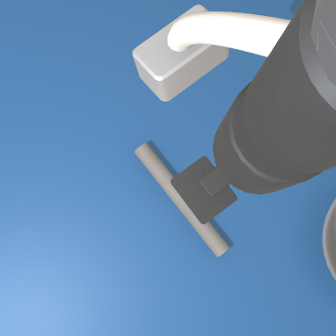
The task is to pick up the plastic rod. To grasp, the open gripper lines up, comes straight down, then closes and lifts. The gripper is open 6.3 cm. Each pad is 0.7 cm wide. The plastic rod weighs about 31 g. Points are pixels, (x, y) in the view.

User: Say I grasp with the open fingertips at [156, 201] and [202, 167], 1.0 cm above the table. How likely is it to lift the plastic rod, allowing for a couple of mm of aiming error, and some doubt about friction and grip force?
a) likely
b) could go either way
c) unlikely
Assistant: b
